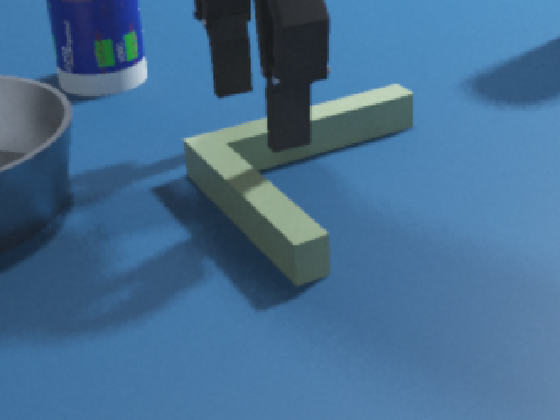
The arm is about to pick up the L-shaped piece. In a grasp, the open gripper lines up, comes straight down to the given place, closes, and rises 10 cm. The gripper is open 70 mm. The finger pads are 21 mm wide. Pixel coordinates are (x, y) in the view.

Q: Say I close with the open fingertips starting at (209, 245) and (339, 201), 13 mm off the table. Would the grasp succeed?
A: Yes
